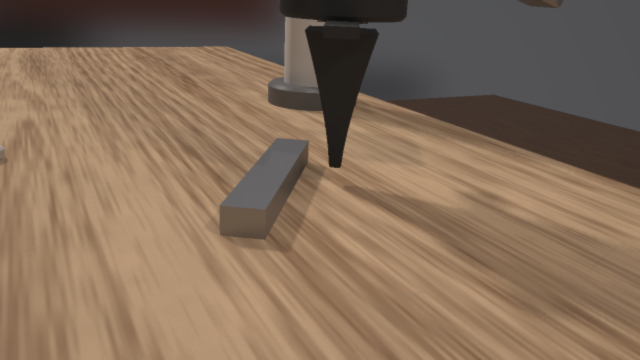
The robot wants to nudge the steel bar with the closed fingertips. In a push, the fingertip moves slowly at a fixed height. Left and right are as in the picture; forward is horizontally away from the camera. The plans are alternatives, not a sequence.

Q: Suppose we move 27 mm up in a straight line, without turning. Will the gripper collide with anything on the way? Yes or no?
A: No

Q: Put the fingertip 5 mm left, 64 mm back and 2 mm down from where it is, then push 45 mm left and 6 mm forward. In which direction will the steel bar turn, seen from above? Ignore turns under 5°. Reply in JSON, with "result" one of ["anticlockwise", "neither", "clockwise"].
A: {"result": "clockwise"}

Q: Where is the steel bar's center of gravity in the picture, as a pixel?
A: [272, 179]

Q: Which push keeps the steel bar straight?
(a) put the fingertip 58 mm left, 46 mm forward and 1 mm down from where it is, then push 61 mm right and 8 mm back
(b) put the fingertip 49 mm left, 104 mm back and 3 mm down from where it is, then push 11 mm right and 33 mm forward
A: (b)

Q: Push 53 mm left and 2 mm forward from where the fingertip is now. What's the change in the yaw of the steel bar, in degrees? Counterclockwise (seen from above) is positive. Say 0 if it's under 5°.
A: 29

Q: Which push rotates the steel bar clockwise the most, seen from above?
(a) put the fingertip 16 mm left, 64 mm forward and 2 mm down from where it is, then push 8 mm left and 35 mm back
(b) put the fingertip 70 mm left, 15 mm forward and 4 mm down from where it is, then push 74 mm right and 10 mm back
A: (b)

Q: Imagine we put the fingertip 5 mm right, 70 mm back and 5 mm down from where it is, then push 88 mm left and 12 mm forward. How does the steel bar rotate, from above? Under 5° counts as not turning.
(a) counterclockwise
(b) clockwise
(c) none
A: b

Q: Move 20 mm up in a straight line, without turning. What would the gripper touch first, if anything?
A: Nothing

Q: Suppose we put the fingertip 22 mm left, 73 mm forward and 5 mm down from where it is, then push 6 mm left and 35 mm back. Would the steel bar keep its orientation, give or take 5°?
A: Yes.

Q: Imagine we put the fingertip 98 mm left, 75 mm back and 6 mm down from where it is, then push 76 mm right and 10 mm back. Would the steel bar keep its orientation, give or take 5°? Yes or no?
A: No

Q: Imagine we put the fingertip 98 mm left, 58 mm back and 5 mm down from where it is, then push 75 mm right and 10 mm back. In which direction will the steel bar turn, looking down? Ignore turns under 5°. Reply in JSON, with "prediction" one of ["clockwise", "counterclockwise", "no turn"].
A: {"prediction": "counterclockwise"}

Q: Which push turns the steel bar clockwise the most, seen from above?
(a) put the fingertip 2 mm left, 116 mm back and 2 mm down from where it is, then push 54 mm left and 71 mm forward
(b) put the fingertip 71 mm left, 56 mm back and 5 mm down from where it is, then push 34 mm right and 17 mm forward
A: (a)

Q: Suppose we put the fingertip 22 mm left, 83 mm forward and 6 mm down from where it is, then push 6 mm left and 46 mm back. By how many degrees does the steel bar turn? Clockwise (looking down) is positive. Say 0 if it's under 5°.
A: 0
